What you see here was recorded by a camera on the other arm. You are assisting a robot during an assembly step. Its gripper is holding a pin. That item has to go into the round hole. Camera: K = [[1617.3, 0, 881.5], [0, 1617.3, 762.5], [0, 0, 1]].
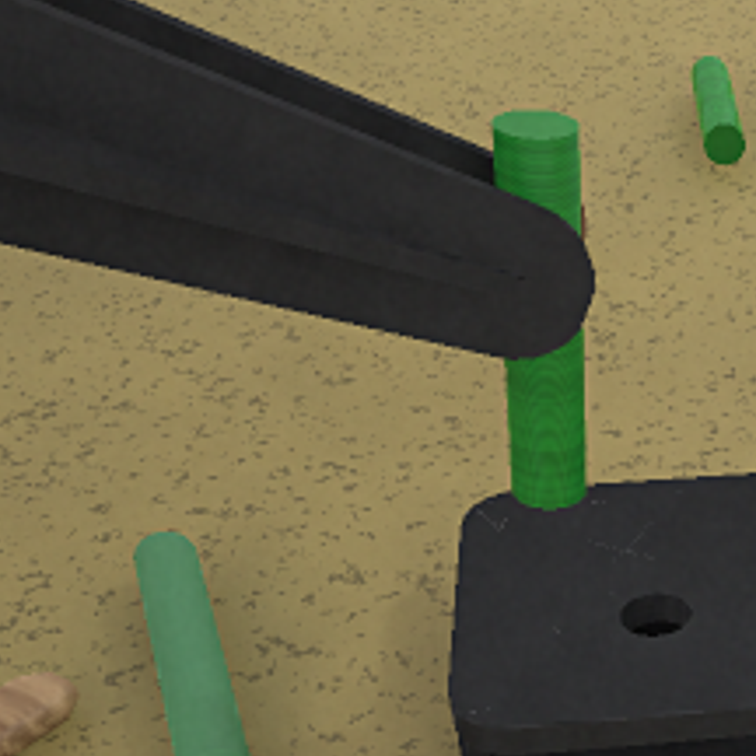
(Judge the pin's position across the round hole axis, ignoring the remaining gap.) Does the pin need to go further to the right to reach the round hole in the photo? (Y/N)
Y
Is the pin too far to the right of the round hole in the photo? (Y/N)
N
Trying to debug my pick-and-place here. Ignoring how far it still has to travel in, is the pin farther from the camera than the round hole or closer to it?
Farther
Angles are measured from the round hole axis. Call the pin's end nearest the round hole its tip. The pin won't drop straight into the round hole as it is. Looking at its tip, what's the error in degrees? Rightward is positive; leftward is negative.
-5°
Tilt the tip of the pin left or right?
Right
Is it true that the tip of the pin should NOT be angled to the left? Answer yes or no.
yes
